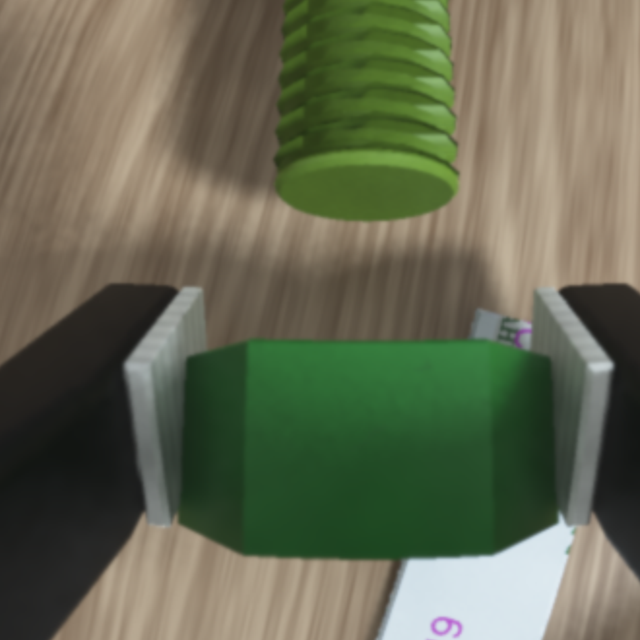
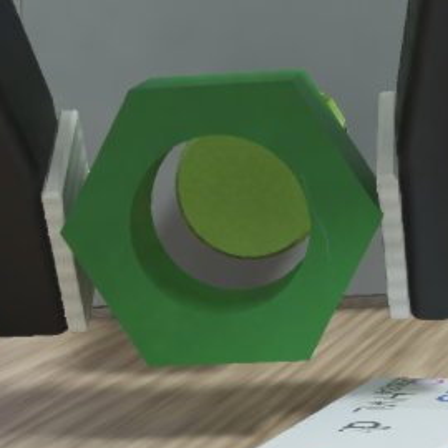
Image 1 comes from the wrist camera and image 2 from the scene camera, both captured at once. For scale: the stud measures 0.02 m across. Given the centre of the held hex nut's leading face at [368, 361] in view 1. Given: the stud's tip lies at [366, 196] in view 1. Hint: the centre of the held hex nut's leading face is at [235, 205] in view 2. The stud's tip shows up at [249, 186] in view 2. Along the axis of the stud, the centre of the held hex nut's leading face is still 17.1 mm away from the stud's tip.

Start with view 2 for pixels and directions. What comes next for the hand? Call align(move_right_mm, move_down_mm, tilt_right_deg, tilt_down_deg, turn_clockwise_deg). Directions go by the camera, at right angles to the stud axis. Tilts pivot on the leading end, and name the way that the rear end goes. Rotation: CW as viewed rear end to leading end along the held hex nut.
align(-0.2, -0.2, 0, 0, 0)
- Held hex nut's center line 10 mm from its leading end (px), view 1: [368, 462]
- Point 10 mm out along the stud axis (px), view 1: [366, 290]
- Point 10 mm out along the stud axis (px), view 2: [240, 196]
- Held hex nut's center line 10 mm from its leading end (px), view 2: [226, 216]
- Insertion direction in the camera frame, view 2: [0.18, -0.13, 0.98]
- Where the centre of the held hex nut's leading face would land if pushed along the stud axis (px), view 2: [250, 187]
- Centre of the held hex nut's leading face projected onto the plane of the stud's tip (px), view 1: [368, 196]
